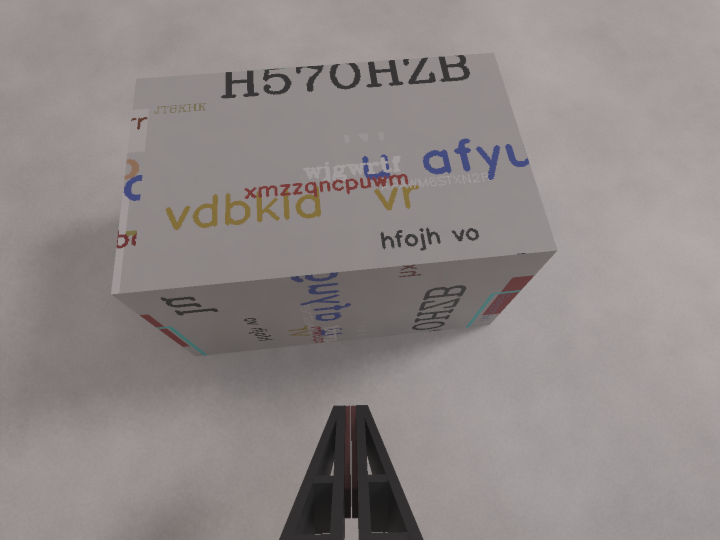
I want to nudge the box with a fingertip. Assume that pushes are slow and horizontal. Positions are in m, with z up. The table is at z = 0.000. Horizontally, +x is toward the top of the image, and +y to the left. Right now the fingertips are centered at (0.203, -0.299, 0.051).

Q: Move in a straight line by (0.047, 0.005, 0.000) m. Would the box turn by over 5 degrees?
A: No.

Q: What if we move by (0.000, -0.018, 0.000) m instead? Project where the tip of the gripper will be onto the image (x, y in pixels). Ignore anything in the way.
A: (427, 418)

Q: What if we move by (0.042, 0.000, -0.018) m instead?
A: (352, 285)

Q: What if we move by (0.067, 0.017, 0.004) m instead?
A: (294, 175)

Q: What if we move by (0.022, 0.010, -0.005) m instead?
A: (316, 337)

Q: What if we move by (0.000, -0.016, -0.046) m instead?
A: (399, 433)

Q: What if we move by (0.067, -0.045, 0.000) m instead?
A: (501, 185)

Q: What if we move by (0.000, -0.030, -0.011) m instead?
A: (465, 422)

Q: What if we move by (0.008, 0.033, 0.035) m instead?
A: (165, 348)
